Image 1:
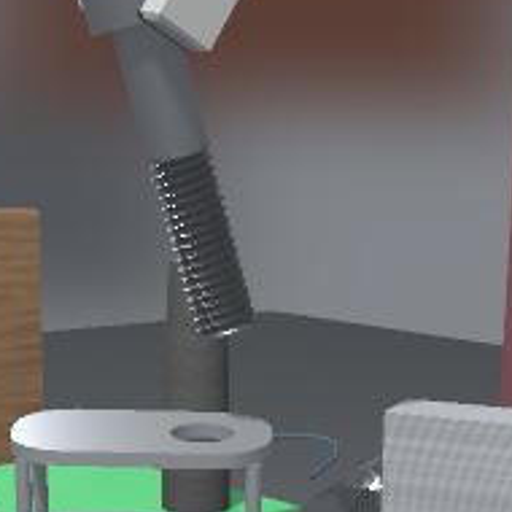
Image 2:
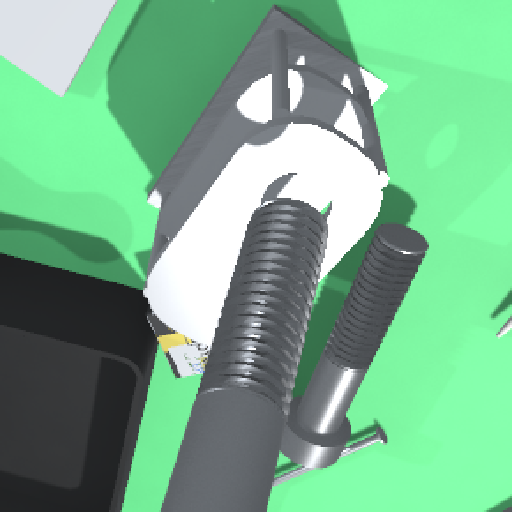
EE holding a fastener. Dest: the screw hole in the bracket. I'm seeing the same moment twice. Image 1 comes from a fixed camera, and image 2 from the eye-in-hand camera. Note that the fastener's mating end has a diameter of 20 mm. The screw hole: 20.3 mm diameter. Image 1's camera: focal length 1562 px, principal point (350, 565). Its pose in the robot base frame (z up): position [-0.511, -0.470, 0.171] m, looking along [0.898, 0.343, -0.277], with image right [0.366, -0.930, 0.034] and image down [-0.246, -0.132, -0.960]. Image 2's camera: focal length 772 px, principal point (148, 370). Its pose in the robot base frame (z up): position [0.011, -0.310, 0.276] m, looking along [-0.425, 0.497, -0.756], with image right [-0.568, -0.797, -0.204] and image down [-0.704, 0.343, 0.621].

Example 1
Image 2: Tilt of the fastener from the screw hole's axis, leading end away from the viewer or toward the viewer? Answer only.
toward
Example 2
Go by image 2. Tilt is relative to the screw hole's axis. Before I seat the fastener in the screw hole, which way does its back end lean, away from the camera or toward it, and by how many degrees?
Away from the camera, by 11 degrees.
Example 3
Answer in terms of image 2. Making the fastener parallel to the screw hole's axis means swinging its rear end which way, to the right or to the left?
right
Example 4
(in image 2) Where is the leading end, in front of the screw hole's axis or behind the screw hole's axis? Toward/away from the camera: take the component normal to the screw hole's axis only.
in front
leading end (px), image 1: (229, 330)
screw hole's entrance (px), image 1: (202, 432)
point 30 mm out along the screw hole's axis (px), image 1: (202, 340)
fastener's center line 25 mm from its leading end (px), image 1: (207, 253)
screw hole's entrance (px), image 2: (296, 204)
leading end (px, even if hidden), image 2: (289, 226)
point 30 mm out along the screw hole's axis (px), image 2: (299, 264)
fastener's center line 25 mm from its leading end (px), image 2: (269, 302)
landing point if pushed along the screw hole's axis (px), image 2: (287, 166)
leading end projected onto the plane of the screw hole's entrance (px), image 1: (228, 424)
